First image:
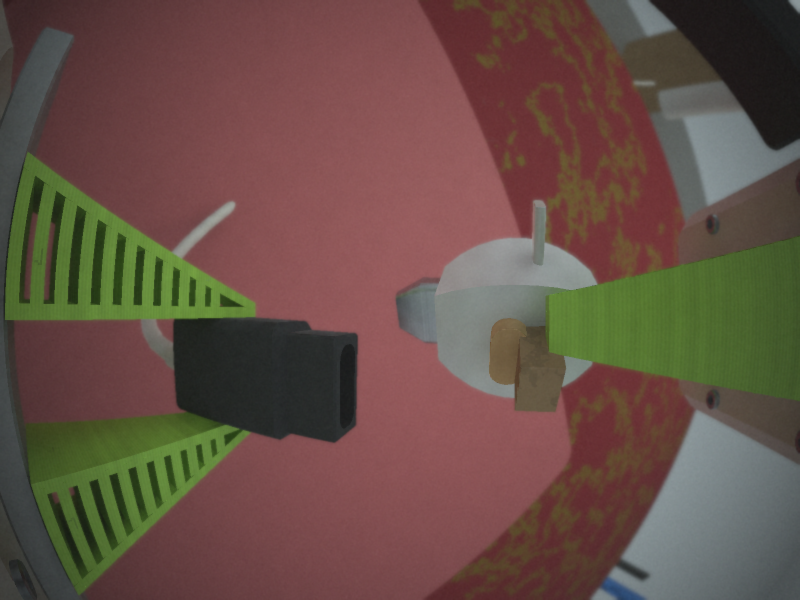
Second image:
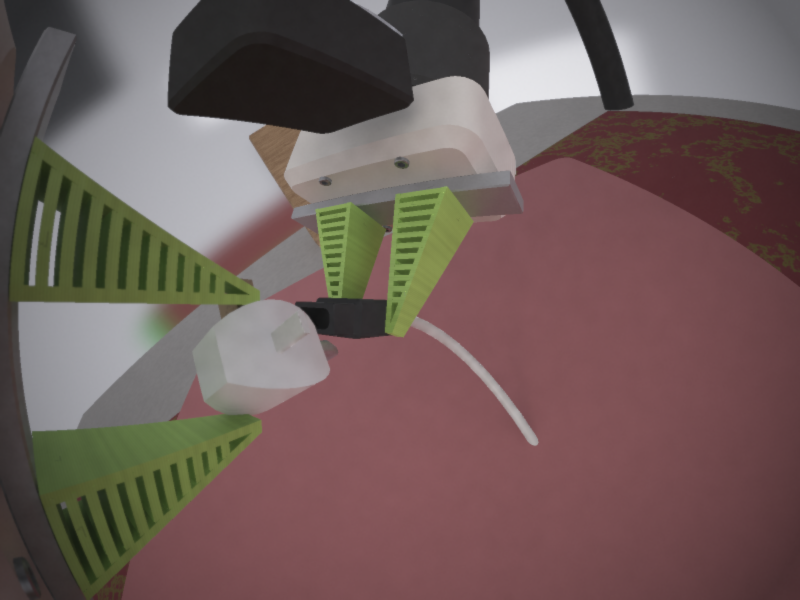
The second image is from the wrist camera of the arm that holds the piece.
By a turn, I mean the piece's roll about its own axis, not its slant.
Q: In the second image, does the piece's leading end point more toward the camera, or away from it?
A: Away

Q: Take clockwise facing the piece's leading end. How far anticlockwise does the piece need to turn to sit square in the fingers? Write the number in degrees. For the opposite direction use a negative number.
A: 31

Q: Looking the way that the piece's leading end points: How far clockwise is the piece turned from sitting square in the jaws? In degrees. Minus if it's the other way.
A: -31

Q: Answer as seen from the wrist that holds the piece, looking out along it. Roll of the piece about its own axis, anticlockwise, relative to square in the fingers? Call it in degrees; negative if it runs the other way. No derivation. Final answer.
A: 31
